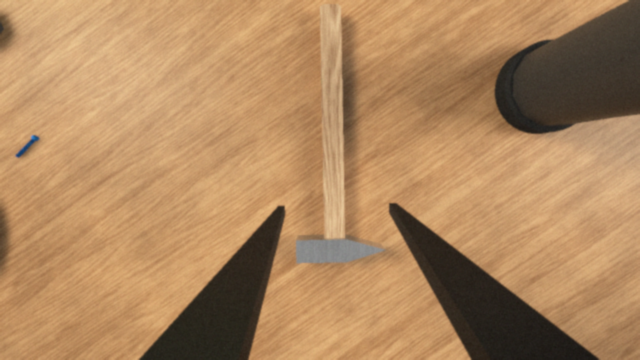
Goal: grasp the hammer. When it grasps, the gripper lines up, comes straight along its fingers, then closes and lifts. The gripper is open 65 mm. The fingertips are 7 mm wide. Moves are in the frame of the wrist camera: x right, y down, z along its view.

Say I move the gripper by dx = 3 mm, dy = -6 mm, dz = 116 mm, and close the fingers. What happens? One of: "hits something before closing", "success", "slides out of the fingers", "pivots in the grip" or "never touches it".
success

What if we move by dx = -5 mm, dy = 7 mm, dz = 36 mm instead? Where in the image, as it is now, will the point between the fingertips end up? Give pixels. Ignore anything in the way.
(328, 213)
